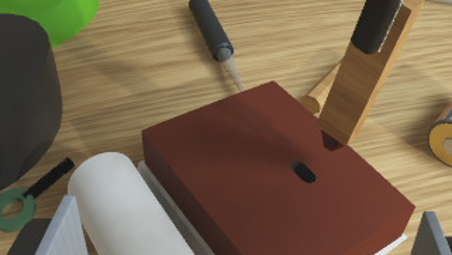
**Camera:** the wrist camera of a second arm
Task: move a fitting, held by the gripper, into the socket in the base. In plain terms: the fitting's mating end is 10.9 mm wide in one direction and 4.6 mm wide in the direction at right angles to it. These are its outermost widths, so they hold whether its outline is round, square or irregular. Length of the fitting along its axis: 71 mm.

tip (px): (328, 148)
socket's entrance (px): (303, 171)
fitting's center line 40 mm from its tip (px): (364, 70)
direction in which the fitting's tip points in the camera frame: [-0.19, 0.56, 0.81]
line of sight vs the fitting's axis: 45°
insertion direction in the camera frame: [-0.09, 0.65, 0.76]
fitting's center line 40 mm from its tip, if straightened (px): (350, 60)
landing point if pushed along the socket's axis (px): (324, 164)
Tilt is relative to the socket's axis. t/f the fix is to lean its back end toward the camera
false
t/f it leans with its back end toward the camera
true
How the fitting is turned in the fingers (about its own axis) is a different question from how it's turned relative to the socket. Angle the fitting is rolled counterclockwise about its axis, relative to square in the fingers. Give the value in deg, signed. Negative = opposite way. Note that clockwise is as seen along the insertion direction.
0
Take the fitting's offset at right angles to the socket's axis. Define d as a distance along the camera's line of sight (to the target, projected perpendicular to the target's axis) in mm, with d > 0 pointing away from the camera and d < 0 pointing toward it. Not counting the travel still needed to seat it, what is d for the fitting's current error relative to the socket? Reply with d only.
6.8
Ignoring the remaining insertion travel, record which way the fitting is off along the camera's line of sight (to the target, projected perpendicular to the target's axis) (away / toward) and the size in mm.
Away, 6.8 mm
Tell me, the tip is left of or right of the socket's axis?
right
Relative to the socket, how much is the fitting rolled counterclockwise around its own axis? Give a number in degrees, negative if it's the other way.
17
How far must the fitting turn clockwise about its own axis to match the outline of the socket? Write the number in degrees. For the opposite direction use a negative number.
17
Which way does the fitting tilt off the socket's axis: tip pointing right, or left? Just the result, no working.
left
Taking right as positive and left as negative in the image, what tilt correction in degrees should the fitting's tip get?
7°
